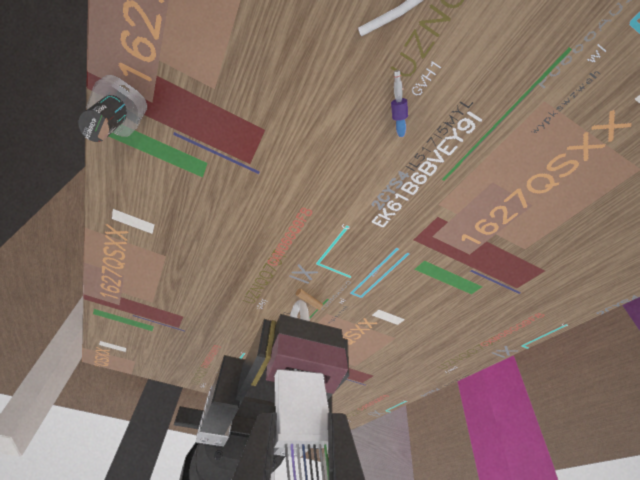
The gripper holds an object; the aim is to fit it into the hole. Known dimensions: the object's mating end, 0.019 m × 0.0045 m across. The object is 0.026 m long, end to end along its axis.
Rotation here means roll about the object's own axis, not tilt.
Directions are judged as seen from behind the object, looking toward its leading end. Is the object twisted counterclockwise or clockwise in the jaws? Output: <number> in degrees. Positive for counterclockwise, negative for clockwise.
-20
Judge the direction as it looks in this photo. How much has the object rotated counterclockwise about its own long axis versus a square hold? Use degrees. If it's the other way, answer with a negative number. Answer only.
-20
